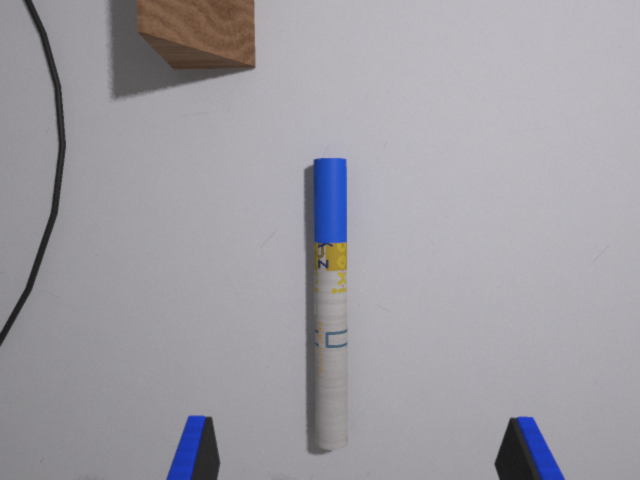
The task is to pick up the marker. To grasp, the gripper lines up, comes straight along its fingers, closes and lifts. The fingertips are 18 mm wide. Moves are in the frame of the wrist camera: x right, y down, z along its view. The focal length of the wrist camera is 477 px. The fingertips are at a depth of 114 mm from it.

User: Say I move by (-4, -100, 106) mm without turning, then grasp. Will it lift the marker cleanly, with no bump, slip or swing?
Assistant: No

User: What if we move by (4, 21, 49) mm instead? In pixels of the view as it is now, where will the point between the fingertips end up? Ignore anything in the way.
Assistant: (358, 442)

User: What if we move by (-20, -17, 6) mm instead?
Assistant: (277, 361)
